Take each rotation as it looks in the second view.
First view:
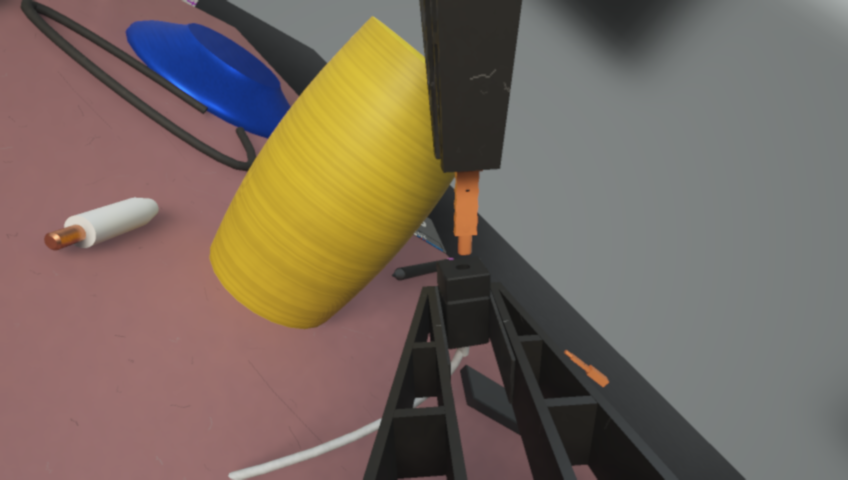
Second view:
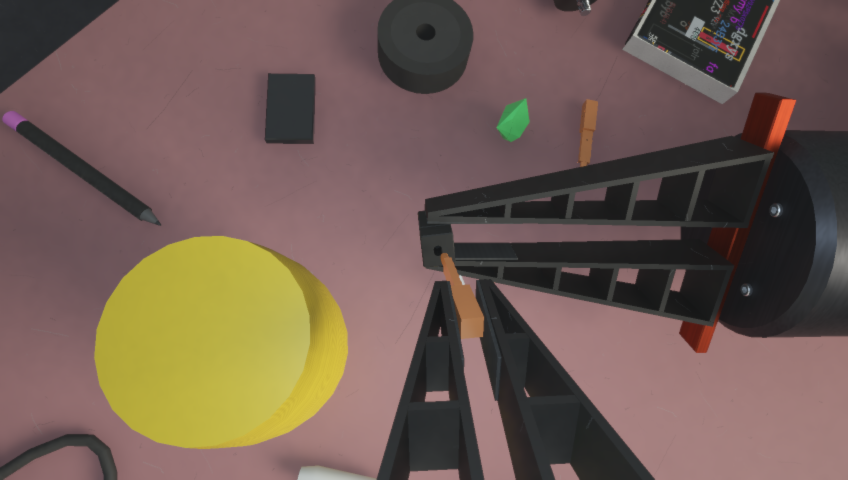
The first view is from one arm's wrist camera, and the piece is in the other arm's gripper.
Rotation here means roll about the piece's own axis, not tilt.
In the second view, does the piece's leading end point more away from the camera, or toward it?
away
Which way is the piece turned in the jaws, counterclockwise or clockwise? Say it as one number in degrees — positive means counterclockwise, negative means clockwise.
0
